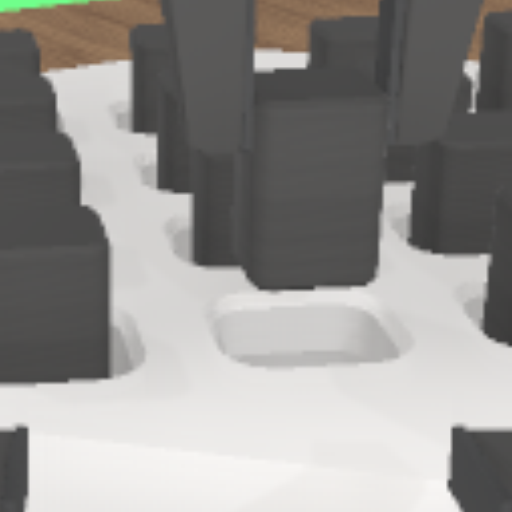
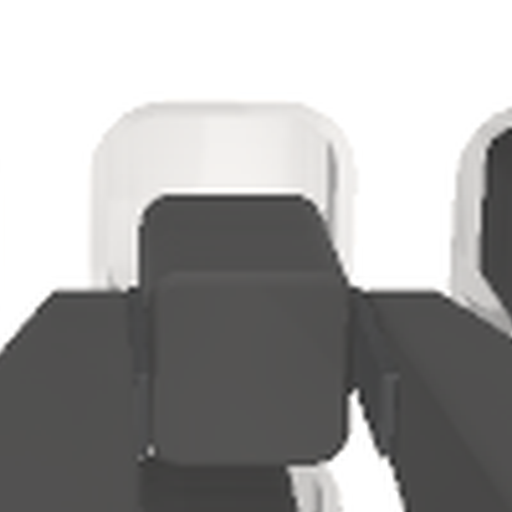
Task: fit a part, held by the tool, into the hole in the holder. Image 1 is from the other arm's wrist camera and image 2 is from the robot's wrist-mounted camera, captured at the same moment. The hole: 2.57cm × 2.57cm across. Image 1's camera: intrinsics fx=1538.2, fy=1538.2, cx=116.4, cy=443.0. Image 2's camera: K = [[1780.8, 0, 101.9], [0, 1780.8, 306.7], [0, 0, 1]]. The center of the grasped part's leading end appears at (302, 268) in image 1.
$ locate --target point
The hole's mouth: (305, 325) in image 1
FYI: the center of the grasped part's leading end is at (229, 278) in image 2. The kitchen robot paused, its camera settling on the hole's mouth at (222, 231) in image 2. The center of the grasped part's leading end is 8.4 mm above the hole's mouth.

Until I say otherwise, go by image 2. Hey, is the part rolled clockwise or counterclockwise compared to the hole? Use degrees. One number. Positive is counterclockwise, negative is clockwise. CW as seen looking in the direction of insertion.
0
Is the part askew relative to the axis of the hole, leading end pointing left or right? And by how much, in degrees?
0 degrees
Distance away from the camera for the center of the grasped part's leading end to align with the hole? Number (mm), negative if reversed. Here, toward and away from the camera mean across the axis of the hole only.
-2.8
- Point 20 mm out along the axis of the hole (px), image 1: (312, 200)
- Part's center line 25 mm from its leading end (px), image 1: (310, 105)
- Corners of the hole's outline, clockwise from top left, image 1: (208, 299), (365, 290), (412, 354), (240, 365)
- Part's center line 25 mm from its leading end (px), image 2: (246, 360)
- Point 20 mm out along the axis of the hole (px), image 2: (234, 288)
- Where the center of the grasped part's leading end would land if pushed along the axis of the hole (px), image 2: (224, 255)
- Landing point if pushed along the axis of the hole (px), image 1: (300, 318)
